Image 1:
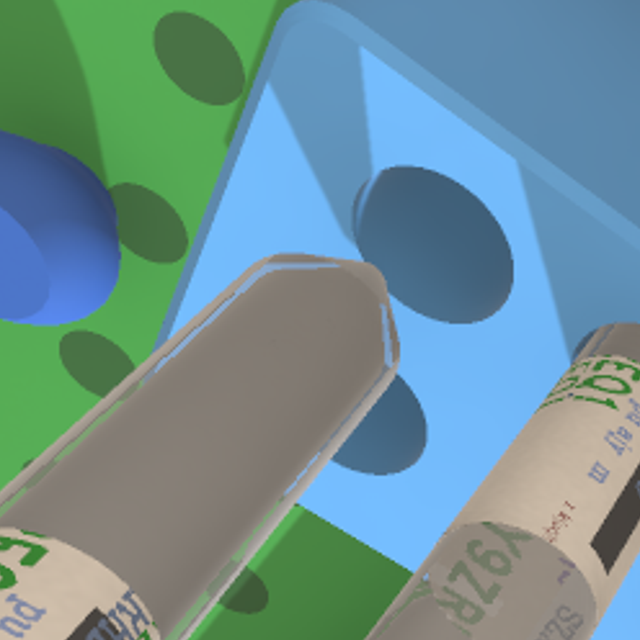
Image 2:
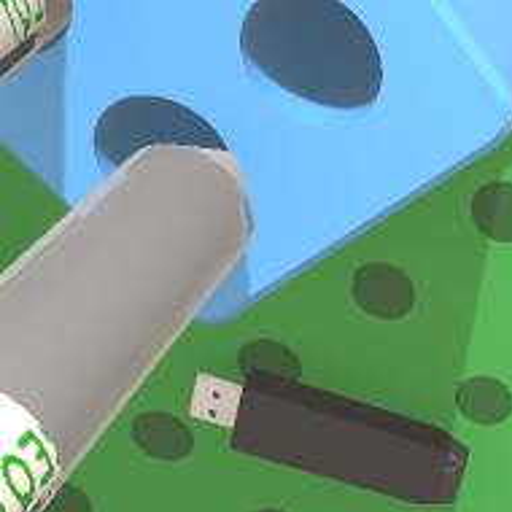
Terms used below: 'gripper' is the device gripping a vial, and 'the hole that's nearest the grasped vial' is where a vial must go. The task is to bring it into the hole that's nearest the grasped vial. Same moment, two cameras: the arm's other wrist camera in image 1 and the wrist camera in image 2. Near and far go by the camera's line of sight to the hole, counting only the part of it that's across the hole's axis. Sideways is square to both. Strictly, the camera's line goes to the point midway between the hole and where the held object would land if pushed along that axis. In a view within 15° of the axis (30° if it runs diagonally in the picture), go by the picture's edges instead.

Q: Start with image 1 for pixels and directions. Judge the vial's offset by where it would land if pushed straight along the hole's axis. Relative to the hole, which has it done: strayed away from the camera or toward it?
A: away

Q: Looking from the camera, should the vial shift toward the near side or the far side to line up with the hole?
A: Near side
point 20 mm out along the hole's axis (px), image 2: [108, 240]
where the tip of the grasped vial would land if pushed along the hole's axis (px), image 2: [230, 159]
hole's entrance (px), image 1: [433, 247]

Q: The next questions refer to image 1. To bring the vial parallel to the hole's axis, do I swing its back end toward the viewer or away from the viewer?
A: away

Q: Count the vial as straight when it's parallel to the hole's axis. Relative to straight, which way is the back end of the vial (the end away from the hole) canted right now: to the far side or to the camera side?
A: Camera side
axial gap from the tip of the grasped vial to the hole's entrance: 2 mm
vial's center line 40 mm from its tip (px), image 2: [57, 348]
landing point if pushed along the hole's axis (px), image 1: [374, 272]
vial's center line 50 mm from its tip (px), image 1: [84, 579]
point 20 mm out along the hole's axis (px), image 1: [328, 350]
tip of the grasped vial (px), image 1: [366, 279]
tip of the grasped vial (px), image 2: [226, 165]
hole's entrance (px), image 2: [165, 161]

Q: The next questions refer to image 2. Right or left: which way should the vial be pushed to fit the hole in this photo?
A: It should be pushed to the left.

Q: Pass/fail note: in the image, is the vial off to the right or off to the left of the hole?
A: Off to the right
